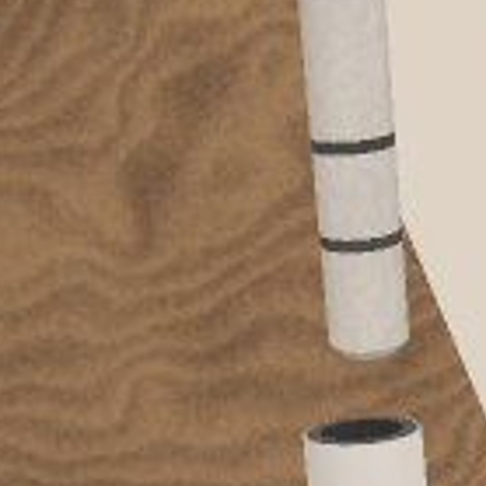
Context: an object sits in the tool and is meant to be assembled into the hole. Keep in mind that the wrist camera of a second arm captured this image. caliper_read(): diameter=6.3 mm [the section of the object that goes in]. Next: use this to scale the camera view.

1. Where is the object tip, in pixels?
[369, 349]
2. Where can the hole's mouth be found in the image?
[361, 430]
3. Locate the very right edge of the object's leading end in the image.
[397, 347]
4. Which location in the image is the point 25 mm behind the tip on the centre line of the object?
[344, 33]
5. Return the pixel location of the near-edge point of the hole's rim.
[362, 440]
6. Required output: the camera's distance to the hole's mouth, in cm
10.0 cm
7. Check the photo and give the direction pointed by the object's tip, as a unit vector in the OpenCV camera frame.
[0.12, 0.94, 0.31]
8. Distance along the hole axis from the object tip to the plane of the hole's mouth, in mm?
6.7 mm
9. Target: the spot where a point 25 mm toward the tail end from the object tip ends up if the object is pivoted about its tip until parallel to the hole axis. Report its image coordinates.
[340, 33]
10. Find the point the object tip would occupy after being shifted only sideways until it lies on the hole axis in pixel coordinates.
[353, 349]
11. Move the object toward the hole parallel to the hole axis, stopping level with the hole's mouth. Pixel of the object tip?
[377, 430]
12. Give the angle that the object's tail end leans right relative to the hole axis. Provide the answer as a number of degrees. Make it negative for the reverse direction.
+1
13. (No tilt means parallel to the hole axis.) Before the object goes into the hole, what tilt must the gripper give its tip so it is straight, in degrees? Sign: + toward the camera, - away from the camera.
+10°
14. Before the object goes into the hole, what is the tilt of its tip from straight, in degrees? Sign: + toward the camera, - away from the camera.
-10°
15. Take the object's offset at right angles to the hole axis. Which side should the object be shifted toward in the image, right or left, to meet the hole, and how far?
Left, 1.3 mm
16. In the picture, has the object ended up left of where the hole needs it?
No
